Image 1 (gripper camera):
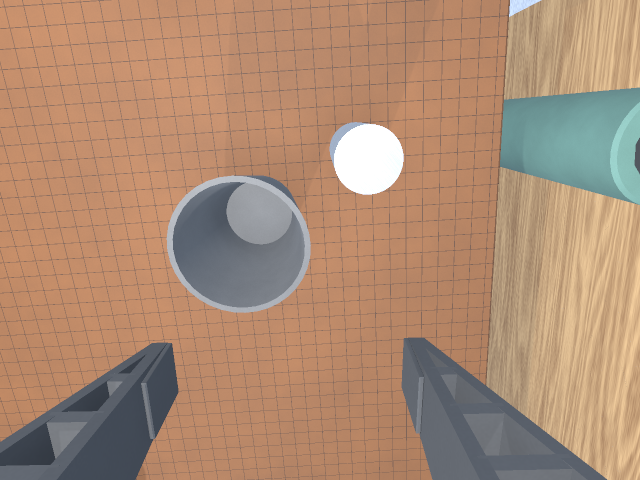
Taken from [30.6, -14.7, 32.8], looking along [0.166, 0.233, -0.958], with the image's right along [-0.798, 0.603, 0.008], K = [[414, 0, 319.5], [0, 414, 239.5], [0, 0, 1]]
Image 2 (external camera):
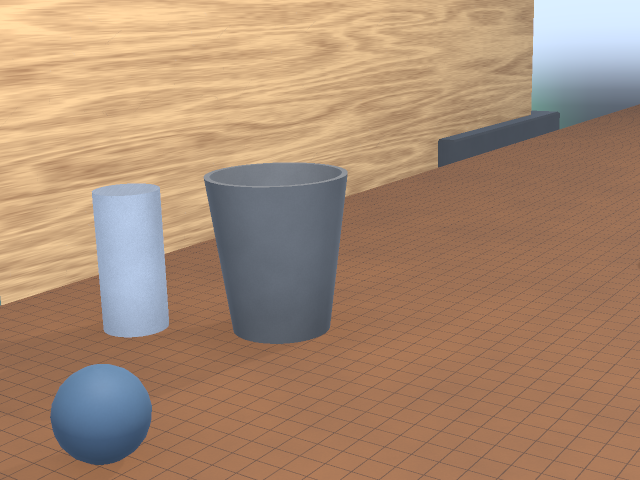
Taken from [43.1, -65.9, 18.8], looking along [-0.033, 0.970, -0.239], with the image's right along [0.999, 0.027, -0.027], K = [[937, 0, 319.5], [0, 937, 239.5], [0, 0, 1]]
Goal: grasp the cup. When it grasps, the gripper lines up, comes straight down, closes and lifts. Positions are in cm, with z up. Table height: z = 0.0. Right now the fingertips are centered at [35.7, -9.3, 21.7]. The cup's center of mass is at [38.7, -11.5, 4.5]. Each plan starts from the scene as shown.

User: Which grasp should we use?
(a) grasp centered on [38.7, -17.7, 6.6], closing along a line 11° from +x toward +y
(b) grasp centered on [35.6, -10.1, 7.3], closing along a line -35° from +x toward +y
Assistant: (b)
